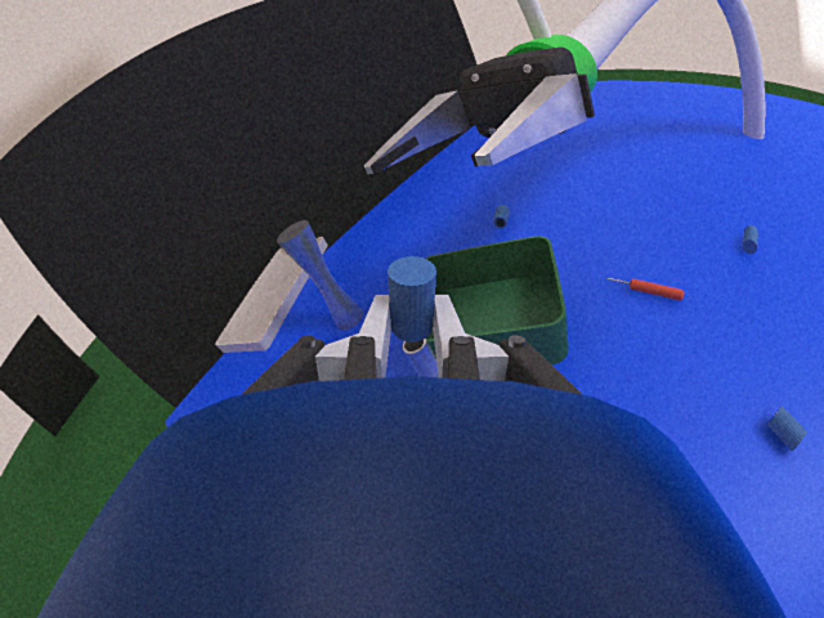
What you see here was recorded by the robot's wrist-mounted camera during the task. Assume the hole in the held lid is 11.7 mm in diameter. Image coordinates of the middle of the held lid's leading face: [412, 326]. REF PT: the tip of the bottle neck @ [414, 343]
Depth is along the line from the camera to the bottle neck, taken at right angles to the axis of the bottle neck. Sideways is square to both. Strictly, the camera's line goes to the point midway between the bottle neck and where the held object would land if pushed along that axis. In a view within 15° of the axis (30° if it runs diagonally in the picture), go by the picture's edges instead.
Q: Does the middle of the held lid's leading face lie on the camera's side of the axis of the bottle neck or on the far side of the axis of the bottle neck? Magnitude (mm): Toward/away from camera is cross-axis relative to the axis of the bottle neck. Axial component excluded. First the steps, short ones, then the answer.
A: Bottom at [412, 326], bottle neck at [414, 343]
Gap along the axis ≈ 12.2 mm
Pushed straight on, it lands at [422, 346]
Its miss has a component of 6.6 px towards the camera
Scale that way ≈ 1.72 px/mm
Offset = 6.6 / 1.72 = 3.8 mm
Answer: camera's side, 3.8 mm
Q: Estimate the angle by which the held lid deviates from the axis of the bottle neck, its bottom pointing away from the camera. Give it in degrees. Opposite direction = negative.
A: 9
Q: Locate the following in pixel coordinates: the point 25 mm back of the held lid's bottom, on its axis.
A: [412, 274]
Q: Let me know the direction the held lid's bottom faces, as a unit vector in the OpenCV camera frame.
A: [0.00, 0.72, 0.69]
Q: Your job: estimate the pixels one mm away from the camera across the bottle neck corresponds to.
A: 1.7
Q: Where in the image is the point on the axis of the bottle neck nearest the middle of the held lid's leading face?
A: [402, 323]
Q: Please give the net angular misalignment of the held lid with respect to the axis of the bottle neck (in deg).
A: 21°
